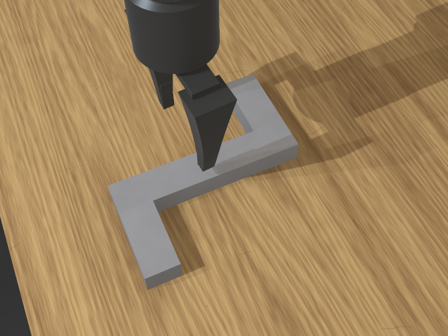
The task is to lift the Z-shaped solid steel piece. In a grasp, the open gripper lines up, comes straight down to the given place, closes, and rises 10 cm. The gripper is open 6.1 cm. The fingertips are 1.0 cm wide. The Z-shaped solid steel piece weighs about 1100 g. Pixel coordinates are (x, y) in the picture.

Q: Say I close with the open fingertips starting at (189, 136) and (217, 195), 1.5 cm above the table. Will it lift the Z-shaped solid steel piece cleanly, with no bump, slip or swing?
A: Yes.
